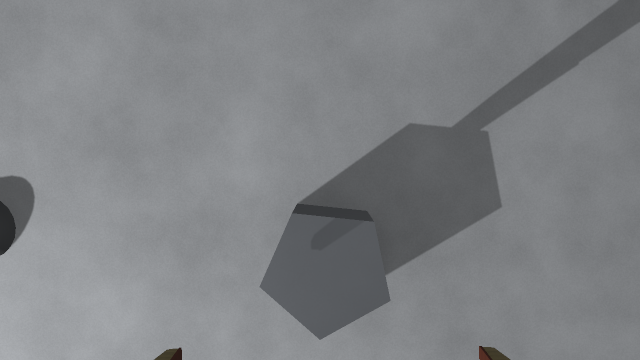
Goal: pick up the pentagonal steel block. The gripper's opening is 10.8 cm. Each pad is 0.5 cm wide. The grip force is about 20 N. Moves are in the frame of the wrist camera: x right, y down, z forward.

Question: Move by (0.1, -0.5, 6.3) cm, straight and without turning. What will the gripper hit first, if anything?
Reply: The table
